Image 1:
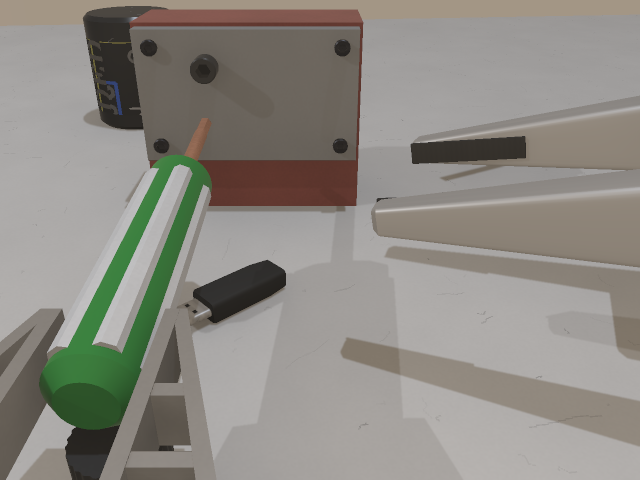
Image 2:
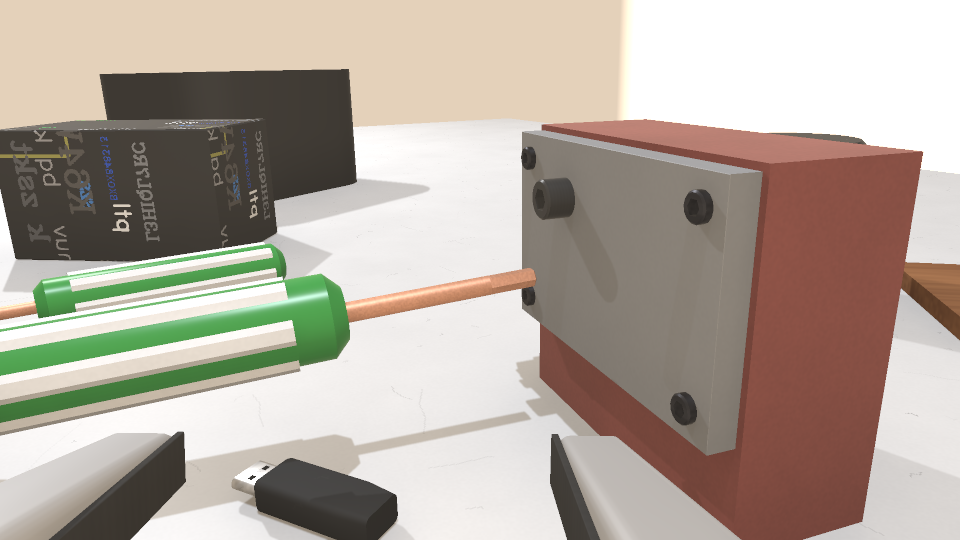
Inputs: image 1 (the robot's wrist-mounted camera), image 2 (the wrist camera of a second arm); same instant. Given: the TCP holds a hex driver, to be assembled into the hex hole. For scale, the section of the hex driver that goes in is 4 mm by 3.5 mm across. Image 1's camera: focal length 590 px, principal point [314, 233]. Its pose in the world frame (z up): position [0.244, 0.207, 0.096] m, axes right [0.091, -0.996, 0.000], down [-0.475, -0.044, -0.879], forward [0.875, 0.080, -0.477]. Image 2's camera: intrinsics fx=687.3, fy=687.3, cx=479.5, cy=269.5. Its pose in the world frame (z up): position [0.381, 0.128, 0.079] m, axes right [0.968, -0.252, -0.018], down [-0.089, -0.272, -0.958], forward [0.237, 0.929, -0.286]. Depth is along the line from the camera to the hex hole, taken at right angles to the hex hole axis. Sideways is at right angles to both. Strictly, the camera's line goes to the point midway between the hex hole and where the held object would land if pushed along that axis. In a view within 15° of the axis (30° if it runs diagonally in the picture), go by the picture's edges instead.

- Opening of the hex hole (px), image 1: [202, 71]
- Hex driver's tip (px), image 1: [205, 122]
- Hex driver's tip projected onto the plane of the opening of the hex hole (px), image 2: [538, 275]

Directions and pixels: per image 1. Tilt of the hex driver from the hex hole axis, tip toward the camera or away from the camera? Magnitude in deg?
3° toward

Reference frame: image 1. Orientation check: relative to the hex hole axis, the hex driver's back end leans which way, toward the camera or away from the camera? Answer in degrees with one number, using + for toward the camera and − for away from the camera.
-3
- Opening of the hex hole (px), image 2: [539, 199]

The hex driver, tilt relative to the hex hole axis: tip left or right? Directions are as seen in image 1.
Left

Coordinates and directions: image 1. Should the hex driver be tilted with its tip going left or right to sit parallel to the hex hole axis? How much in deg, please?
2° right
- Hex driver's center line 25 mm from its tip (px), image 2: [418, 298]
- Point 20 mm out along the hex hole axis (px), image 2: [445, 208]
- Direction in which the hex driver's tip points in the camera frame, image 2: [0.94, -0.17, 0.30]

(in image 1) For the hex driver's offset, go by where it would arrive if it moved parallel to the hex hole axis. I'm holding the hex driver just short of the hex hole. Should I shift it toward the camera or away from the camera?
I should shift it toward the camera.

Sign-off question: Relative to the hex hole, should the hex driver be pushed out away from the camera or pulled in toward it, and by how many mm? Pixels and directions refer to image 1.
In toward the camera, 14 mm
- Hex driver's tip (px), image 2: [533, 276]
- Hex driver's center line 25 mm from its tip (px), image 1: [192, 155]
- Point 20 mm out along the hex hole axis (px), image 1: [190, 87]

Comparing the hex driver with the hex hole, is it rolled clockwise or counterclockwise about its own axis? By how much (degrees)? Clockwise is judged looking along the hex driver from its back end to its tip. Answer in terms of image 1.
0°
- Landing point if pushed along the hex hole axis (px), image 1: [206, 121]
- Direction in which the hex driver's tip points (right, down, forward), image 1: [0.00, -0.53, 0.85]

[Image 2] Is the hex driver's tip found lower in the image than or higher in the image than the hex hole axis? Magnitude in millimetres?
16 mm lower

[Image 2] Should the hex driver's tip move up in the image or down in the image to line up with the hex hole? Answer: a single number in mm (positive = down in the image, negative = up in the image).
-16
